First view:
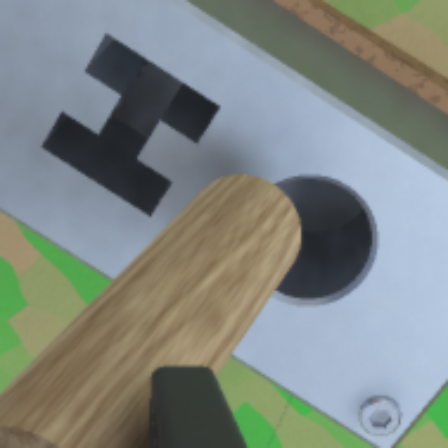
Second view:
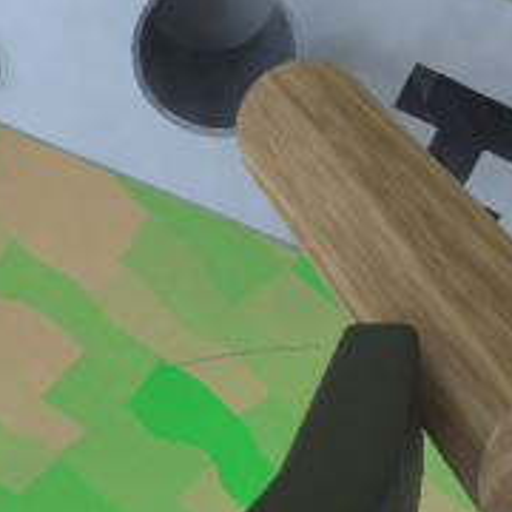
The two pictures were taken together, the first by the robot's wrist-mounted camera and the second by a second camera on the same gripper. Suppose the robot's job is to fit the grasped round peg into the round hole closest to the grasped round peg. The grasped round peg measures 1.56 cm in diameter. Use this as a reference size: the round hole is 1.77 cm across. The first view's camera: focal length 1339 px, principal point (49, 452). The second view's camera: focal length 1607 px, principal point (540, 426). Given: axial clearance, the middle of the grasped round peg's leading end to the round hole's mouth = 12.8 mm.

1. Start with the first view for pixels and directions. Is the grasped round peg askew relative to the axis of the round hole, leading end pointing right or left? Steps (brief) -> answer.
Leading end at (243, 232)
50 mm back along its center line: (120, 381)
If it were straight, that would be at (198, 387)
The difference has a component of 77.6 px left
At about 9.88 px/mm, that's 77.6 / 9.88 = 7.9 mm
Its tail end leans asin(7.9 / 50) = 9° that way, so its leading end points right
So: right
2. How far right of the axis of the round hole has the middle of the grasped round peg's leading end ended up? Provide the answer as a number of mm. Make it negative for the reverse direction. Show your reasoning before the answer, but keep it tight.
Leading end at (243, 232), round hole at (308, 242)
Gap along the axis ≈ 12.8 mm
Pushed straight in, it lands at (251, 204)
Its miss has a component of 63.6 px left
Scale that way ≈ 7.14 px/mm
Offset = 63.6 / 7.14 = 8.9 mm
So: -8.9
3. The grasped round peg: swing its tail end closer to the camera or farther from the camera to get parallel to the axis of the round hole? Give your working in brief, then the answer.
Leading end at (243, 232)
50 mm back along its center line: (120, 381)
If it were straight, that would be at (198, 387)
The difference has a component of 12.8 px farther from the camera
At about 9.0 px/mm, that's 12.8 / 9.0 = 1.4 mm
Its tail end leans asin(1.4 / 50) = 2° that way, so its leading end points closer to the camera
So: closer
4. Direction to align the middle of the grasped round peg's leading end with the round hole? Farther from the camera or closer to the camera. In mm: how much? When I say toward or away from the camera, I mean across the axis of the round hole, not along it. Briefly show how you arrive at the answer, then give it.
The first view: leading end at (243, 232), round hole at (308, 242)
The second view: leading end at (306, 129), round hole at (218, 56)
Let g be the gap along the axis, d the offset away from the first view's camera, and s the offset to the right in the first view
s ≈ -8.9 mm
In the first view it looks -0.2 mm out along the axis: 0.31 g + 0.95 d + 0.07 s = -0.2
In the second view it looks 8.8 mm out along the axis: 0.28 g - 0.94 d - 0.17 s = 8.8
Solving: g = 13.1 mm, d = -3.8 mm
So: 3.8 mm farther
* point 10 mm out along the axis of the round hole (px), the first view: (304, 265)
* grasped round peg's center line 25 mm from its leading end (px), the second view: (370, 207)
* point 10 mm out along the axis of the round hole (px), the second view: (223, 82)
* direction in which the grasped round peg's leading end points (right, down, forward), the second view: [-0.37, -0.45, 0.81]
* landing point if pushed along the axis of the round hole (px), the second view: (295, 93)
